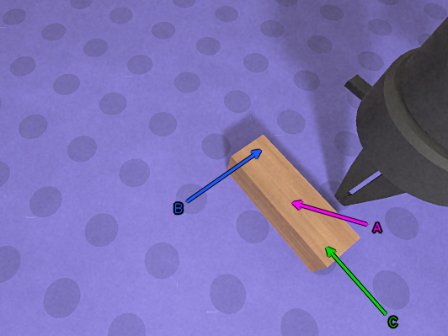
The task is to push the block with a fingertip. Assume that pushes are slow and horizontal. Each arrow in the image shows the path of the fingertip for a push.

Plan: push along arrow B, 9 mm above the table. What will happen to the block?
It slides, and turns clockwise by about 30° (seen from above).

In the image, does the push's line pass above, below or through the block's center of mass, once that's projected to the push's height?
Above it

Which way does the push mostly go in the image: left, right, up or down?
right

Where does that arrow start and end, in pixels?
From (187, 201) to (259, 150)
